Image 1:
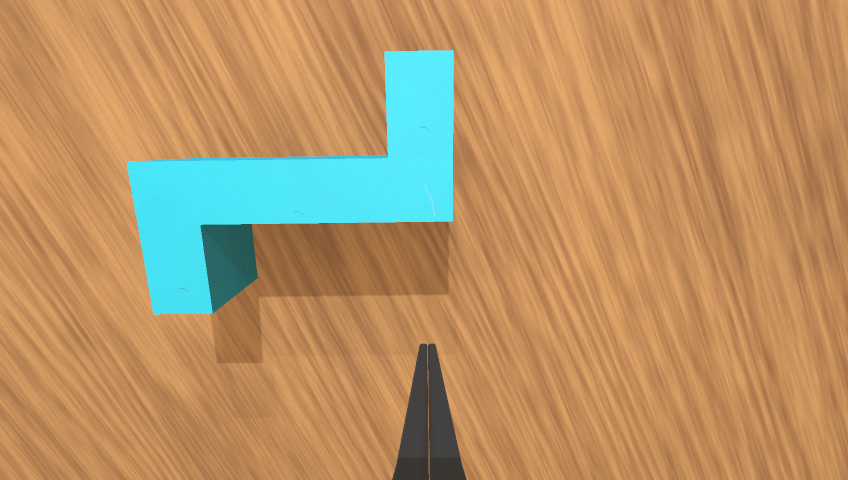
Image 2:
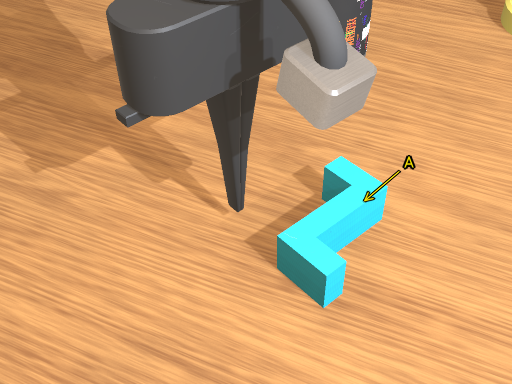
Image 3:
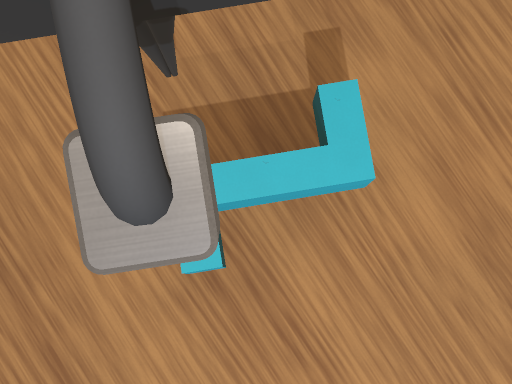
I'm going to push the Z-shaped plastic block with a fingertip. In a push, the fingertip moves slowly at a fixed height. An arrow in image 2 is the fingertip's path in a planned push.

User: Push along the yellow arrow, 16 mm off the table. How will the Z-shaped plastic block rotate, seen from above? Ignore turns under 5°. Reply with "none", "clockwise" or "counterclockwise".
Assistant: none
